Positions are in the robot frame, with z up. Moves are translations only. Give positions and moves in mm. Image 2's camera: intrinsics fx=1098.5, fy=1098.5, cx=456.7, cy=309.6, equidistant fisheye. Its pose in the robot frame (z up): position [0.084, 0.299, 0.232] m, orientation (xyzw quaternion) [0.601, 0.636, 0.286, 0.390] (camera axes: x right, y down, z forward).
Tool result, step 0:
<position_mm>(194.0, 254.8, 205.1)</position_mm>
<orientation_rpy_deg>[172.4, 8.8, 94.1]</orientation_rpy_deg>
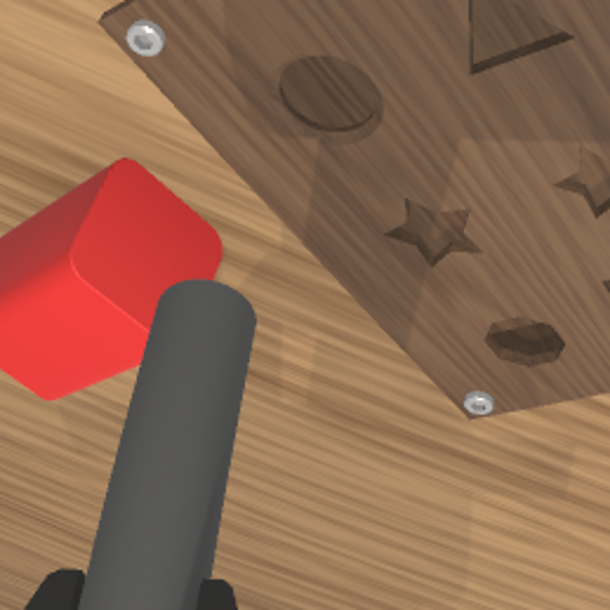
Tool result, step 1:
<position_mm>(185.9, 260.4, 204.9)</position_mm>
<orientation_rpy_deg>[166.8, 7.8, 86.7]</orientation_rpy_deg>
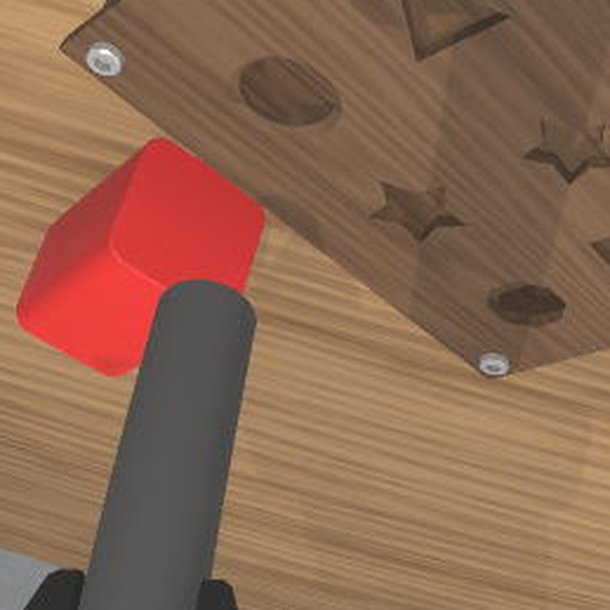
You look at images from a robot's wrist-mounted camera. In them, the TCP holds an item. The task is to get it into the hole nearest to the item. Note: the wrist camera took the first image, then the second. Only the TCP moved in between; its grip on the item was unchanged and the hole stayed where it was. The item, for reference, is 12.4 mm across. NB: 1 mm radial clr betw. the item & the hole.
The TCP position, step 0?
(194.0, 254.8, 205.1)
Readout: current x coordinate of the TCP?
185.9
